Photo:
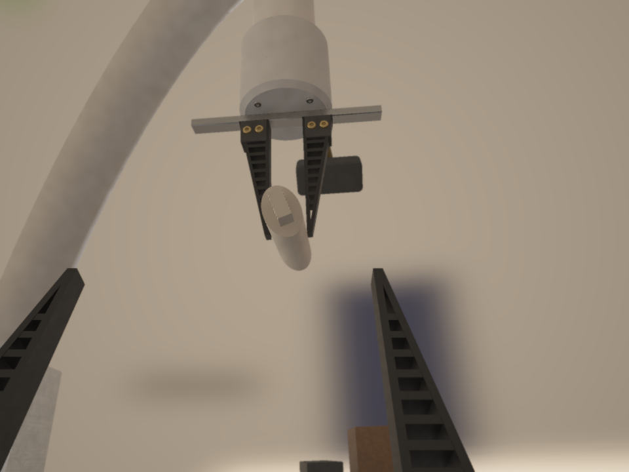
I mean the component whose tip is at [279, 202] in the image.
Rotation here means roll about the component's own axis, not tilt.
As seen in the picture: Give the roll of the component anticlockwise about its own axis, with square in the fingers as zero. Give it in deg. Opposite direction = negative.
19.7
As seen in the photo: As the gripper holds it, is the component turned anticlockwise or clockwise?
anticlockwise
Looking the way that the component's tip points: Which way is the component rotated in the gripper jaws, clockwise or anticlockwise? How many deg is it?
clockwise, 19.7°
